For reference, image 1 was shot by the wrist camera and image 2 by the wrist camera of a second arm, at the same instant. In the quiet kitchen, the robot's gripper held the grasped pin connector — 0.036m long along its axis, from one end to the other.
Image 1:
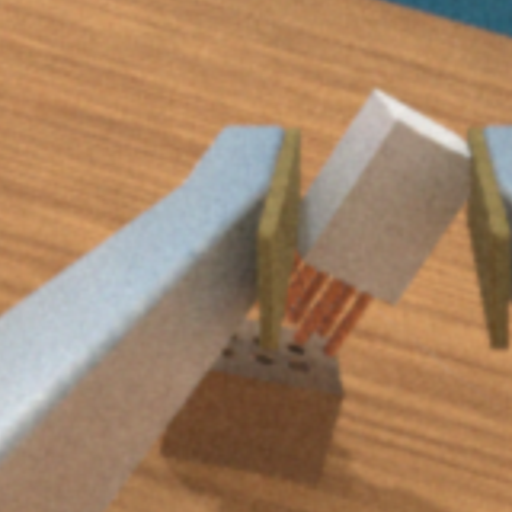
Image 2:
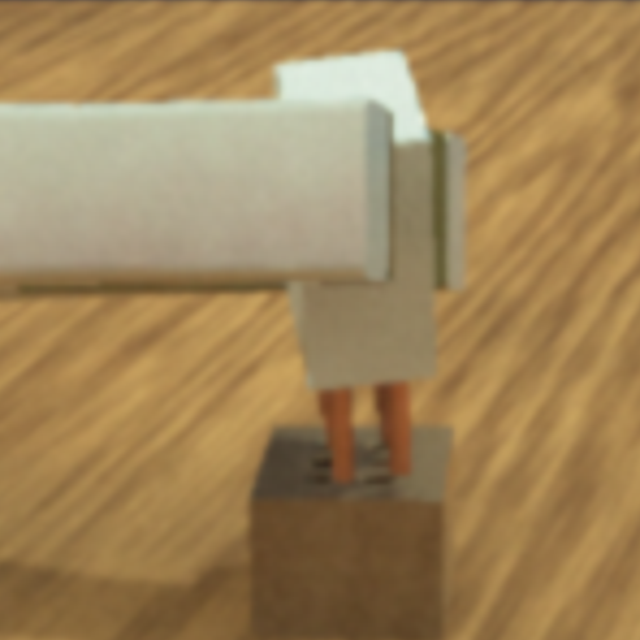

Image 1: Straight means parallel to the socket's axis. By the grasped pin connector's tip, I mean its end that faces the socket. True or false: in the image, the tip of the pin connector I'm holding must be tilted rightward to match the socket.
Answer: True
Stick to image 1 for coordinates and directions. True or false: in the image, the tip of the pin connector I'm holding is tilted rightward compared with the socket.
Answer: False
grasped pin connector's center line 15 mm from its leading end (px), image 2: [358, 303]
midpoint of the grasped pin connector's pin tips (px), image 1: [295, 330]
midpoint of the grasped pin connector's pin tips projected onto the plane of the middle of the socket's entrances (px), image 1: [289, 350]
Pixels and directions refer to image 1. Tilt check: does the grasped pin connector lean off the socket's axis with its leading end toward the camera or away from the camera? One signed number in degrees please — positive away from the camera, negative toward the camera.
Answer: -3
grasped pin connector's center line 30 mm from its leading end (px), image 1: [409, 159]
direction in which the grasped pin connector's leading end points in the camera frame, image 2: [0.13, 0.81, 0.57]
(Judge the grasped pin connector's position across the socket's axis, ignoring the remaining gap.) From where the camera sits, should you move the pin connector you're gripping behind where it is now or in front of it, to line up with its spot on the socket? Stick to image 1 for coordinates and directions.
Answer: In front
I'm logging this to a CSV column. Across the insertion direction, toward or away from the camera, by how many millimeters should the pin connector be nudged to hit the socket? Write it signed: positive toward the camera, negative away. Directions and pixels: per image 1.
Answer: 1.9
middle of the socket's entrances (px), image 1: [263, 349]
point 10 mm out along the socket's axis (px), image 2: [352, 358]
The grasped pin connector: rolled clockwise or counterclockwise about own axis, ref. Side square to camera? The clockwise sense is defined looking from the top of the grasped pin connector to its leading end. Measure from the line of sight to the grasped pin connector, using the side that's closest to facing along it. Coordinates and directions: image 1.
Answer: counterclockwise
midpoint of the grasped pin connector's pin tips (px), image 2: [364, 441]
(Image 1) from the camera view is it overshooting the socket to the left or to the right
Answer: to the right
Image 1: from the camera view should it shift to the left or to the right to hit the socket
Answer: to the left
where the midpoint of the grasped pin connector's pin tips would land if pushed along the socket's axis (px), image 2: [365, 474]
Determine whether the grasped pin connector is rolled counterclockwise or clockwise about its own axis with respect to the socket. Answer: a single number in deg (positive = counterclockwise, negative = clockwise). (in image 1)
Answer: +12
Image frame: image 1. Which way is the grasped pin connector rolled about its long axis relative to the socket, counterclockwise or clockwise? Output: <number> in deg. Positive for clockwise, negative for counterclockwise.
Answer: -12
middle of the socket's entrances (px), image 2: [354, 461]
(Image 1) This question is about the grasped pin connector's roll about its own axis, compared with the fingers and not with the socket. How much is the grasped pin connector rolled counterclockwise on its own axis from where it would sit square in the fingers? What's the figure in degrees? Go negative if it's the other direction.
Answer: +20
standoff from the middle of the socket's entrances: 3.2 mm
